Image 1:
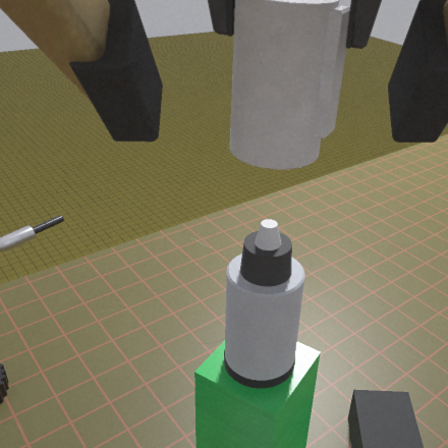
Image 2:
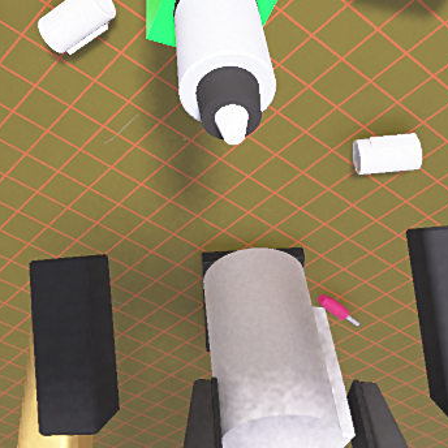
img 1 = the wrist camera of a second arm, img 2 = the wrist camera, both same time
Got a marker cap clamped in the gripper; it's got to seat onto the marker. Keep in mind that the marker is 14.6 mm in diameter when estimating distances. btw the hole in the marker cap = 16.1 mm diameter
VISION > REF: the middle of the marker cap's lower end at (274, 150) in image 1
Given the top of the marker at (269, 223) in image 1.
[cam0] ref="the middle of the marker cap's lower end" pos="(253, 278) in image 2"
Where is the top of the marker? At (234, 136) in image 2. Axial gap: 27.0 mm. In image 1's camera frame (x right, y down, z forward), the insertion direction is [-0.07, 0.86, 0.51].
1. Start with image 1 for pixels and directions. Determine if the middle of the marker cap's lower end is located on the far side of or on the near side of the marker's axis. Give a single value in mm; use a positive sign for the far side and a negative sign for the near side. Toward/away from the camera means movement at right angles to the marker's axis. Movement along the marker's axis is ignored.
-13.2

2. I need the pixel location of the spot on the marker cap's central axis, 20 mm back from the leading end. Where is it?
(282, 58)

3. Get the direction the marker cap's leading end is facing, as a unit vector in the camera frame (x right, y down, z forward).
[-0.08, 0.85, 0.51]

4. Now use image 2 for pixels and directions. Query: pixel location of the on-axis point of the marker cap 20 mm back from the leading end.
(269, 373)

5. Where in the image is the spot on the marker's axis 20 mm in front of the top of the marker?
(244, 206)

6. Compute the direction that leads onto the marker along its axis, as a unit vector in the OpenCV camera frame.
[0.01, -0.66, 0.75]

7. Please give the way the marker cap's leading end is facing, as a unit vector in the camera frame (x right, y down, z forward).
[0.00, -0.66, 0.75]

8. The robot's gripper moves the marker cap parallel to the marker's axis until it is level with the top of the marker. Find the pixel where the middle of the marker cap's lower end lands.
(238, 180)

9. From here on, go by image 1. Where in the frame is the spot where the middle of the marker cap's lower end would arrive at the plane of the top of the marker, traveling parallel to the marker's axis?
(267, 251)
